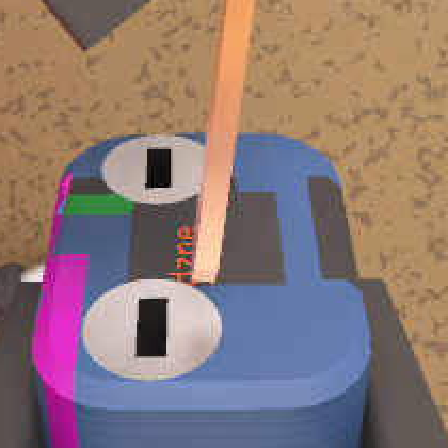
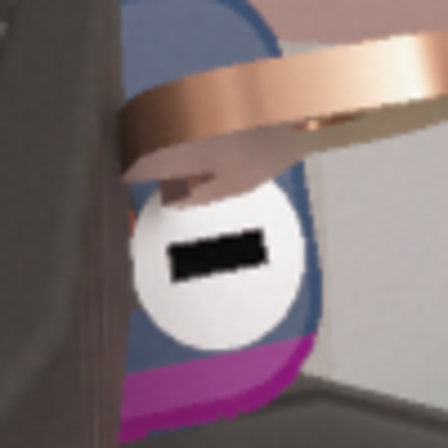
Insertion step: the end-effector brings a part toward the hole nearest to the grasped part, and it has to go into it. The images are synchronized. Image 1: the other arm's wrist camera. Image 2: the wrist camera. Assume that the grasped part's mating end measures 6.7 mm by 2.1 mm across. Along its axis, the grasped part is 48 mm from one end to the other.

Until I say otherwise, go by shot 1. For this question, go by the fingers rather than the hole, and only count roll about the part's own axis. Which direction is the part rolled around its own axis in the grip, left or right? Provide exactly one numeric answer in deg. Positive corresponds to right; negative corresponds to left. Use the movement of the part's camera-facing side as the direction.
10.6

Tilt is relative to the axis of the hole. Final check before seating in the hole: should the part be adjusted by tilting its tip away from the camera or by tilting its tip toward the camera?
It should be adjusted by tilting its tip 6.5° away from the camera.

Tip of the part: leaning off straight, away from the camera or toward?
Toward

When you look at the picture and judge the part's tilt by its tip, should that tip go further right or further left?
The tip should go further right.

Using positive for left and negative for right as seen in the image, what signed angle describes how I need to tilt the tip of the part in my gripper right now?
-6.6°

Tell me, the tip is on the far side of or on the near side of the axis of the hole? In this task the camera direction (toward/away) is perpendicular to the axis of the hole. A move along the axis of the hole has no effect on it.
Far side

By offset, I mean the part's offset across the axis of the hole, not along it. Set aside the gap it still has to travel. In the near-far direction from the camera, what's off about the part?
It's too far from the camera.

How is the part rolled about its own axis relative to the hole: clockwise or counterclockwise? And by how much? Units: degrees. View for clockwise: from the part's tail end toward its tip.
Clockwise, 0.3 degrees
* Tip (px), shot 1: (202, 274)
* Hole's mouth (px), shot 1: (152, 327)
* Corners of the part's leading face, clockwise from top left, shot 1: (191, 267), (213, 269), (213, 282), (191, 280)
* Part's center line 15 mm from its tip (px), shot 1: (220, 129)
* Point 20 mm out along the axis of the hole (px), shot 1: (143, 149)
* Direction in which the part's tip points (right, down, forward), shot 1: [-0.10, 0.89, 0.45]
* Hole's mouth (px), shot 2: (217, 254)
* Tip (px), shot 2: (194, 192)
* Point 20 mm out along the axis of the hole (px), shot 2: (309, 256)
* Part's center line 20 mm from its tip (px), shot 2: (241, 154)
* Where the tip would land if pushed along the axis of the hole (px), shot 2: (177, 193)
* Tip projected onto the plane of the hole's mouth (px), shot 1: (202, 309)
